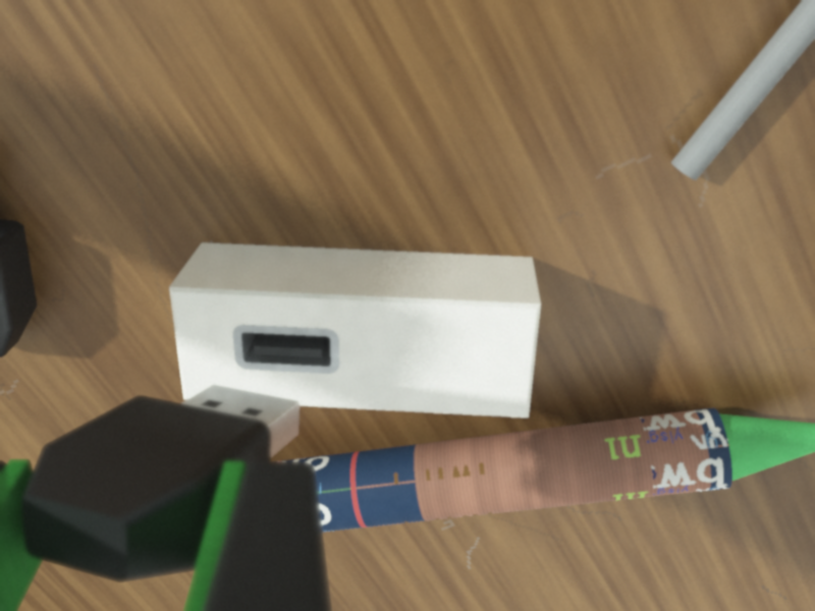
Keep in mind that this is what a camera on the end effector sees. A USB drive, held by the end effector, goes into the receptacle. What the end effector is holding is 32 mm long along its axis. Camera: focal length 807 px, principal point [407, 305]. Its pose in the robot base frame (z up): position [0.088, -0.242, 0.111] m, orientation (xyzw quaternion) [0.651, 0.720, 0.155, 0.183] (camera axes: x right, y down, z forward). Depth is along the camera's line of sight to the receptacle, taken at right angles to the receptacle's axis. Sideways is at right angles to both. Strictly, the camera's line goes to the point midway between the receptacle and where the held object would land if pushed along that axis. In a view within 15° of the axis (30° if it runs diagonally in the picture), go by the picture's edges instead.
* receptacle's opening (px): [286, 349]
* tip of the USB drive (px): [255, 408]
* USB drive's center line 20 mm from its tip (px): [158, 478]
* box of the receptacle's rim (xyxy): [241, 331, 331, 366]
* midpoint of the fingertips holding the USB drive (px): [136, 501]
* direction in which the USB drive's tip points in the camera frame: [0.32, -0.23, 0.92]
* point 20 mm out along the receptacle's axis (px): [253, 436]
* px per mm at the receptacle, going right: 7.2
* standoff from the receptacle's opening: 15 mm
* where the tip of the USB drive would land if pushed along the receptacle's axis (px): [279, 348]
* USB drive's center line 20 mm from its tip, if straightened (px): [210, 522]
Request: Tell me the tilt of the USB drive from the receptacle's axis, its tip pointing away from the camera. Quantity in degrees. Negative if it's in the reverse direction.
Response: 6.6
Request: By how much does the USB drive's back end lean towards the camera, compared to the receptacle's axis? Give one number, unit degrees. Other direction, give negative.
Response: 6.6
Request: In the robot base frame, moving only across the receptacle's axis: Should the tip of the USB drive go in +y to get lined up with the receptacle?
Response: yes
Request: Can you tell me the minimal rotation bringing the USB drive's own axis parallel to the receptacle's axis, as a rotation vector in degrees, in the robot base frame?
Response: [-16, 12, 0]
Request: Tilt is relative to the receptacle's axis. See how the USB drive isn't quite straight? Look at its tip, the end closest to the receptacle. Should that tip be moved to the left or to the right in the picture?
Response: Left
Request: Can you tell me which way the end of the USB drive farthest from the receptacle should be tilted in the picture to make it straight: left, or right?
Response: Right
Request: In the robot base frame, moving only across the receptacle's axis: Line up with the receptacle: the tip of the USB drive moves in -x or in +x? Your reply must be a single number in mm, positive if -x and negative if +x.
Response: 0
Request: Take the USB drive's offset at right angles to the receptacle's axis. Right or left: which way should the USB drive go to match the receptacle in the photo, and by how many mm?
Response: Right, 1 mm
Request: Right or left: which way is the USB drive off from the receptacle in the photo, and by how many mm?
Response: Left, 1 mm
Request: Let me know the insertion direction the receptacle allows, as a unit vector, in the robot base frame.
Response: [0.00, 0.00, -1.00]
